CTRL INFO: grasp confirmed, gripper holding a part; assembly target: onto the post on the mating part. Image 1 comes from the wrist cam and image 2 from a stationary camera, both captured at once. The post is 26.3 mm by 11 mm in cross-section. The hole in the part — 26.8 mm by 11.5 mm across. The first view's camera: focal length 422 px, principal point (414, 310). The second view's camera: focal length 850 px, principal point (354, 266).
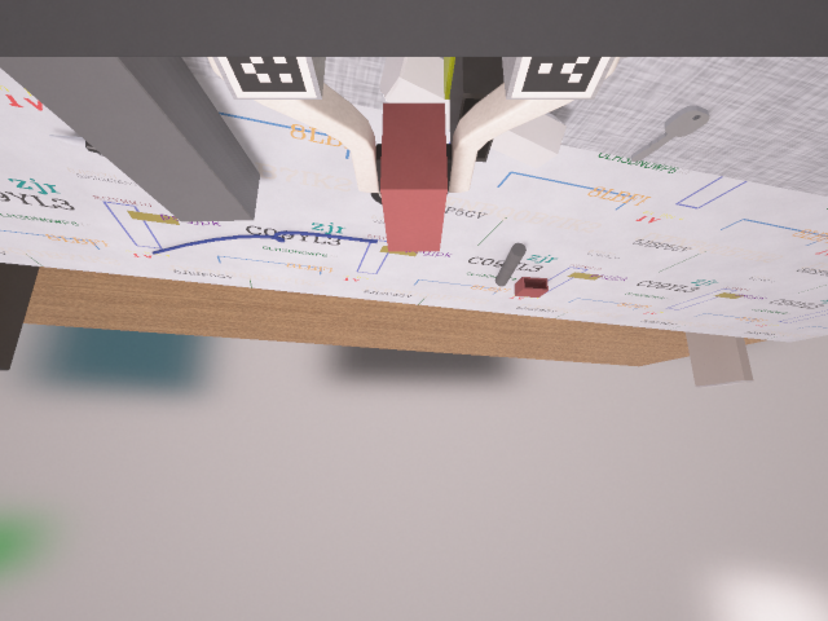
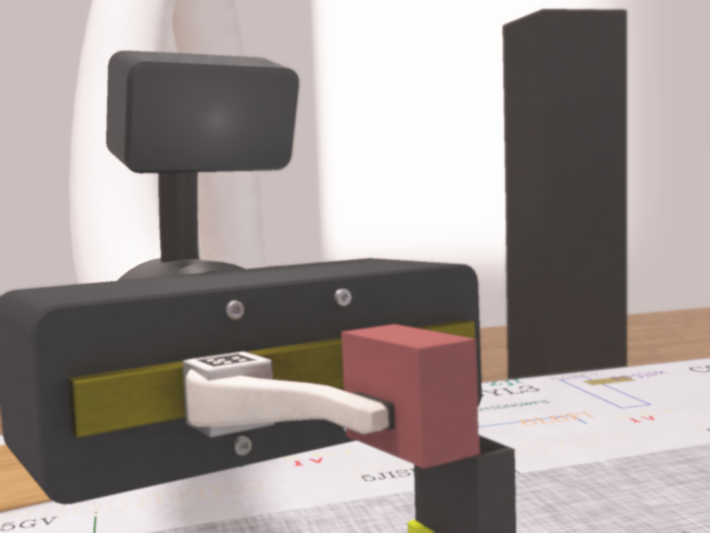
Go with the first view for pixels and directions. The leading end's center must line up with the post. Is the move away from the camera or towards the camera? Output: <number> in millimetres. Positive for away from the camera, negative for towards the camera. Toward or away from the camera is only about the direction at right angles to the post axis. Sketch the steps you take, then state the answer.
The first view: leading end at (413, 144), post at (476, 131)
The second view: leading end at (409, 445), post at (461, 438)
Let g be the gap along the axis, d the offset away from the first view's camera, and s the offset to the right in the first view
s ≈ -17.2 mm
In the first view it looks 1.8 mm out along the axis: 0.77 g + 0.64 d + 0.06 s = 1.8
In the second view it looks -1.5 mm out along the axis: 0.95 g - 0.23 d + 0.21 s = -1.5
Solving: g = 2.6 mm, d = 1.4 mm
Answer: -1.4
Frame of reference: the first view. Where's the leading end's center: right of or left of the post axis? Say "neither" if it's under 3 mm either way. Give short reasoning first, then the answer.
Leading end at (413, 144), post at (476, 131)
Gap along the axis ≈ 2.5 mm
Pushed straight on, it lands at (414, 137)
Its miss has a component of 62.1 px left
Scale that way ≈ 3.6 px/mm
Offset = 62.1 / 3.6 = 17.2 mm
Answer: left
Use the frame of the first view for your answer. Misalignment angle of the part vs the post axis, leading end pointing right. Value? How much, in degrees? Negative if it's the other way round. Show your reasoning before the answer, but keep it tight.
Leading end at (413, 144)
20 mm back along its center line: (413, 206)
If it were straight, that would be at (413, 208)
The difference has a component of 0.9 px right
At about 3.76 px/mm, that's 0.9 / 3.76 = 0.2 mm
Its back end leans asin(0.2 / 20) = 1° that way, so its leading end points left
Answer: -1
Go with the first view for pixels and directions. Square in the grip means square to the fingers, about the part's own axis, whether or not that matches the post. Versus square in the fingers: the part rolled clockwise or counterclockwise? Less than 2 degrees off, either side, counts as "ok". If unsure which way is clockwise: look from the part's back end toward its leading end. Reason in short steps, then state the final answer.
Across its leading end, its midline runs from (386, 144) to (441, 144)
Square in the fingers, that would run from (386, 144) to (441, 144)
So it's rolled about 0°
Answer: ok
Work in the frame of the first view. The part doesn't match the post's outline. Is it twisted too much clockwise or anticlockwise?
anticlockwise
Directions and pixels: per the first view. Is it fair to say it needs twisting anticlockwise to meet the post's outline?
No
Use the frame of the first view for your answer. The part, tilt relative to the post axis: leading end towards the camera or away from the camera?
away
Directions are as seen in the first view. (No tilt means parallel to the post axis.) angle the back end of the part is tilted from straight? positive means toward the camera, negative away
+2°
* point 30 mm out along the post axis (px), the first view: (480, 229)
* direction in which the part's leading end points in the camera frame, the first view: [0.00, -0.95, 0.32]
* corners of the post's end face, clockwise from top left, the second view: (412, 429), (447, 421), (515, 448), (477, 458)
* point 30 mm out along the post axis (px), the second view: (458, 315)
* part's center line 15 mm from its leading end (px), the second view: (407, 380)
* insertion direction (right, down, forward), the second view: [0.04, 0.99, 0.11]
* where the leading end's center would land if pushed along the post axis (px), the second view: (410, 456)
